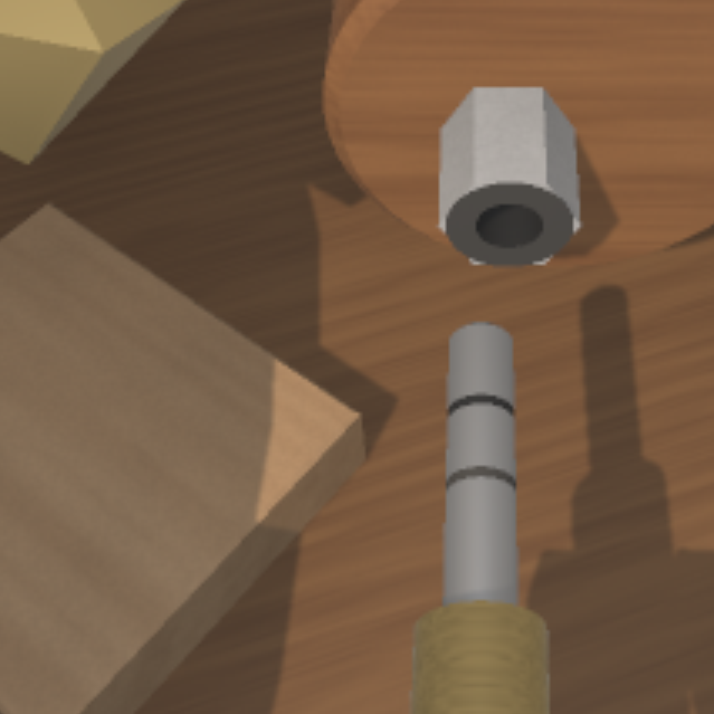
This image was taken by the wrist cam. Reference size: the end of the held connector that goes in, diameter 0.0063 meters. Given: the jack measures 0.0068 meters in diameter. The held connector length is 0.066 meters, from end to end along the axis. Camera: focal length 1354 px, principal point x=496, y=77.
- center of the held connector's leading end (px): x=481, y=335
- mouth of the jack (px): x=509, y=225
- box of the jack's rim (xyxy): [475, 203, 543, 247]
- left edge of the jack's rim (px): x=475, y=226
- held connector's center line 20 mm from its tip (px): x=480, y=520
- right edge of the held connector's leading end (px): x=503, y=335
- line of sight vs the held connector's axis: 54°
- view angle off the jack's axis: 50°
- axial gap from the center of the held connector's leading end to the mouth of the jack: 0.71 cm
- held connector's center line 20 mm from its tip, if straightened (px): x=480, y=520
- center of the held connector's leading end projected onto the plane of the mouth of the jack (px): x=481, y=278
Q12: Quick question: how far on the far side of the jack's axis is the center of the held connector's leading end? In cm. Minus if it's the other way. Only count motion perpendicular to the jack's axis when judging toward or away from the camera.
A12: 0.83
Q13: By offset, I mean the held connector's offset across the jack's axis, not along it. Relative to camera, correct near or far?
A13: Near
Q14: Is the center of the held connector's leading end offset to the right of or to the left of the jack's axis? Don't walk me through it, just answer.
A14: left
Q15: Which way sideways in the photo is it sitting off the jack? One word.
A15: left
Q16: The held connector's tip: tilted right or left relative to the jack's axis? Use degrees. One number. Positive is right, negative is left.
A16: 0
